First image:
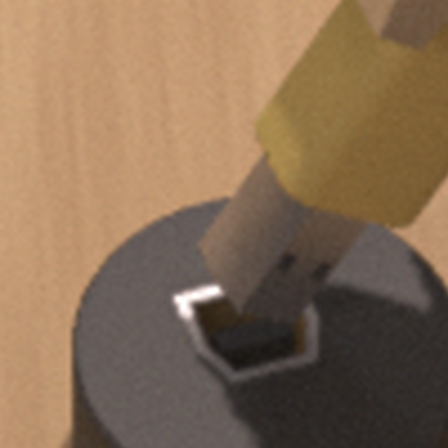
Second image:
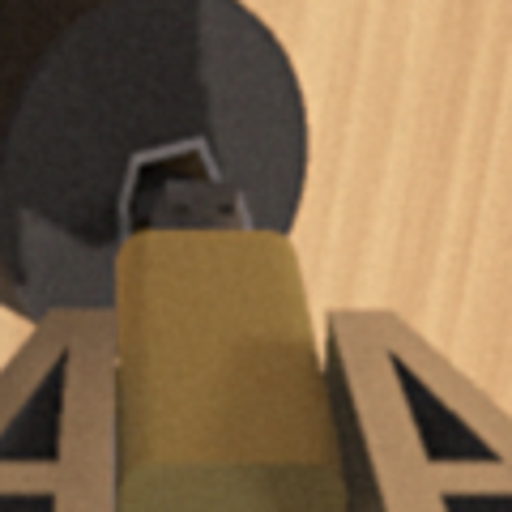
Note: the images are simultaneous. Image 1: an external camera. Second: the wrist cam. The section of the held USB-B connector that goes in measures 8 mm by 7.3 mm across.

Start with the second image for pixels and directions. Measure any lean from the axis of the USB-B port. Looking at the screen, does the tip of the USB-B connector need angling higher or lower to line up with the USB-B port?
Lower
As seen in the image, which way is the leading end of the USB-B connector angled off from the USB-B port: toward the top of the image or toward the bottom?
top
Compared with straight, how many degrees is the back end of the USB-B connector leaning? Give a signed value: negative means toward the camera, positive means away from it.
-27°
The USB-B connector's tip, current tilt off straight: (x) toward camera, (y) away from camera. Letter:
y
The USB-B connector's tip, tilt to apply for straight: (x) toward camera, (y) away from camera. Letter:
x
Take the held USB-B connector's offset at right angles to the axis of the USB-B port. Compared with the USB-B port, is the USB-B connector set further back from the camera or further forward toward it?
Further back
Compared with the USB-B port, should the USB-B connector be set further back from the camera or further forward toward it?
Further forward
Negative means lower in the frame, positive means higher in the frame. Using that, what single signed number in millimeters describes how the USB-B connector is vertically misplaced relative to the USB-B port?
-0.8 mm
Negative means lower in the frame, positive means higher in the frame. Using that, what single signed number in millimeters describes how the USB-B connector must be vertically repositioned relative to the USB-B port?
+0.8 mm
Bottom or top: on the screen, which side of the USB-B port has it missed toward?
bottom
